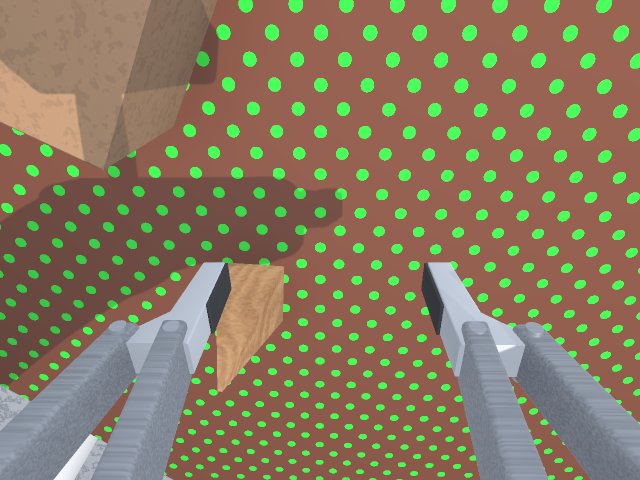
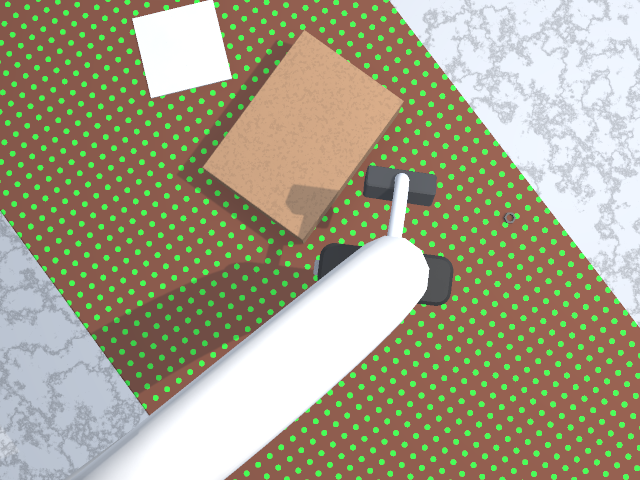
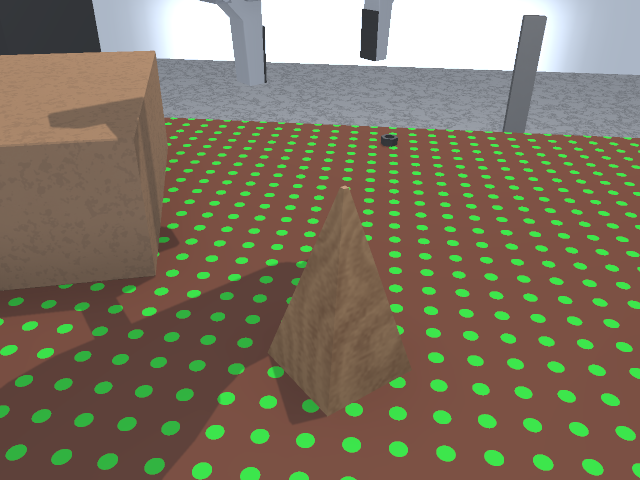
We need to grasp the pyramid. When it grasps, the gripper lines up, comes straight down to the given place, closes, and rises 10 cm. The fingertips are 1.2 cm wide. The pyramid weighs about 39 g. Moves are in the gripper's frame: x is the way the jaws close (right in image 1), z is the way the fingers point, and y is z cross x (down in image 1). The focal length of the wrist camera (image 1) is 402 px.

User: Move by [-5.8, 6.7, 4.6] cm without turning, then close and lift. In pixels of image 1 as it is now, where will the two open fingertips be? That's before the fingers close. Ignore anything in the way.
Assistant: [160, 332] and [288, 333]

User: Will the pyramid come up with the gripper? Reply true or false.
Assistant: false

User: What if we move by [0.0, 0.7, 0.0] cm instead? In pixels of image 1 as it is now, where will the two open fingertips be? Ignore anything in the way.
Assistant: [232, 292] and [420, 292]

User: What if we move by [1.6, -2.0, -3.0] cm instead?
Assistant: [252, 275] and [508, 275]

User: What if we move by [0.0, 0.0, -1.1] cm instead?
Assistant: [223, 292] and [428, 293]

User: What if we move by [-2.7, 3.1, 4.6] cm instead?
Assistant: [205, 277] and [344, 277]

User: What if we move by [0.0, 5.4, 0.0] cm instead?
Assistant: [245, 380] and [409, 382]

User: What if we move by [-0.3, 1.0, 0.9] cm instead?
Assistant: [231, 283] and [409, 283]
